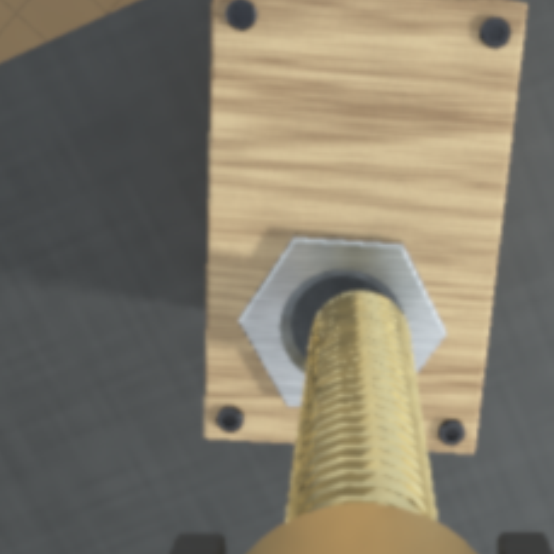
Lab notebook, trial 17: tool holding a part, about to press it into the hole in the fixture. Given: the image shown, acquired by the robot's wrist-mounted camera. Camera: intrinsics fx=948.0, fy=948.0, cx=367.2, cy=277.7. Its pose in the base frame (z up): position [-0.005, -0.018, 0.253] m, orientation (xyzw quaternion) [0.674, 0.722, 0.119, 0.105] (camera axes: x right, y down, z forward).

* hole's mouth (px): [342, 329]
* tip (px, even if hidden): [360, 336]
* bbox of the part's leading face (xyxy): [314, 292, 406, 378]
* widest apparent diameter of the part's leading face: 92 px
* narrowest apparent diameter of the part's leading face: 85 px
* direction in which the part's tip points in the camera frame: [-0.01, -0.31, 0.95]
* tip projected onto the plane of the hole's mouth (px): [360, 334]
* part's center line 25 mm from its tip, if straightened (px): [360, 390]
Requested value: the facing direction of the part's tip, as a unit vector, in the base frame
[0.00, 0.00, -1.00]
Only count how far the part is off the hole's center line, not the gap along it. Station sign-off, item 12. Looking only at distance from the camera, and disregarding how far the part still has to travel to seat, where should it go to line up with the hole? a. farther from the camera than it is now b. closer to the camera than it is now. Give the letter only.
b
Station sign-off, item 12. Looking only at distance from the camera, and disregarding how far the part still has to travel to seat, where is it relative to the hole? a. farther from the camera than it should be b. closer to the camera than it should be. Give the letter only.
a
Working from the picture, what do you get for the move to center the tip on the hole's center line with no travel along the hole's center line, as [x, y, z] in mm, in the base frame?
[-0.8, -3.5, 0.0]
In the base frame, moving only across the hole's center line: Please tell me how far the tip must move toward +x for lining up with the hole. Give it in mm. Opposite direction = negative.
-0.8
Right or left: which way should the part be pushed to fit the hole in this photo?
It should be pushed to the left.
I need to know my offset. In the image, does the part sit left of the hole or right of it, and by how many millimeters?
Right of it, 3.5 mm
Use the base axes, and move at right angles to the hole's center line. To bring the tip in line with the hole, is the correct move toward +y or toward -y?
-y
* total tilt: 0.1°
